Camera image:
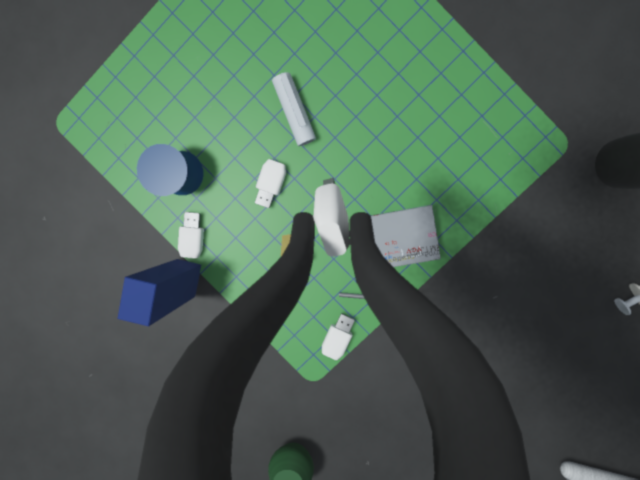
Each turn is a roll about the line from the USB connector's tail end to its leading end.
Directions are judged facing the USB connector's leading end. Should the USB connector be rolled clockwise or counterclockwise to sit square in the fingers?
counterclockwise
